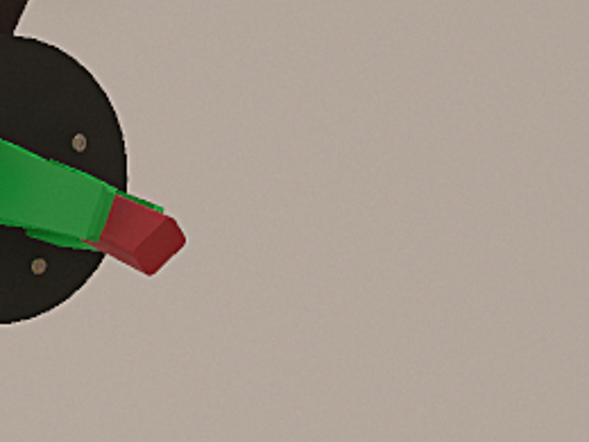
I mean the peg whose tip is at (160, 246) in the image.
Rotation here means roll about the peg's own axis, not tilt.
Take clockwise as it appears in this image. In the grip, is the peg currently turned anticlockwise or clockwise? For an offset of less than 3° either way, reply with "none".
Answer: clockwise

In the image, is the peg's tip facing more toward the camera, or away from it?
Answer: toward

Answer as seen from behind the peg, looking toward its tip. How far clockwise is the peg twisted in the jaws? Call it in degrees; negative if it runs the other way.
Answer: -31
